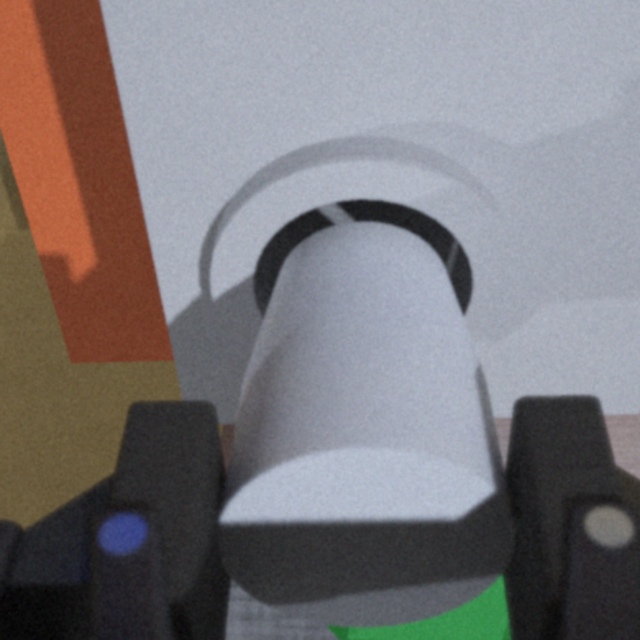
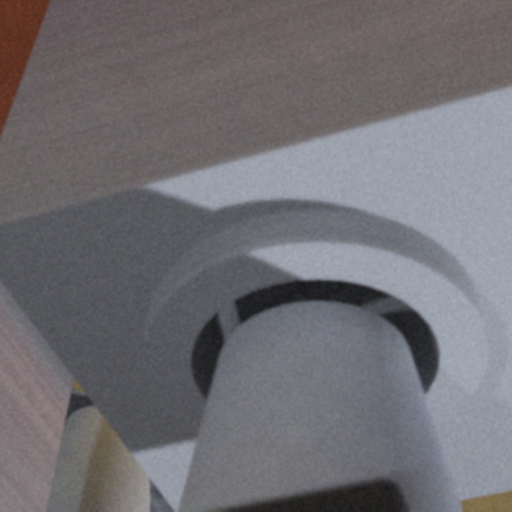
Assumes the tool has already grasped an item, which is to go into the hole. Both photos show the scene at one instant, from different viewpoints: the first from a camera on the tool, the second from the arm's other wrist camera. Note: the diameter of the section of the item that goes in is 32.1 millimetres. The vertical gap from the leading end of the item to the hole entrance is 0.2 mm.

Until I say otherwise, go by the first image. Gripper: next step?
It's lined up and straight, so guide it straight in.
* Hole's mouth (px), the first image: [363, 289]
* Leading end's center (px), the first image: [363, 290]
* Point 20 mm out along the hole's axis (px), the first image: [364, 386]
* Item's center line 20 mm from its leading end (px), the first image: [364, 388]
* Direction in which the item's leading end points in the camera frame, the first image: [-0.01, -0.66, 0.75]
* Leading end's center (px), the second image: [315, 366]
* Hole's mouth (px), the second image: [315, 365]
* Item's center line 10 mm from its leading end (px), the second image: [317, 432]
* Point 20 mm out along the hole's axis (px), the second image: [320, 505]
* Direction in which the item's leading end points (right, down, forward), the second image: [-0.02, -0.62, 0.79]
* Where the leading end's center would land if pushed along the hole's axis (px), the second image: [315, 365]
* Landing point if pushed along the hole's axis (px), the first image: [363, 289]
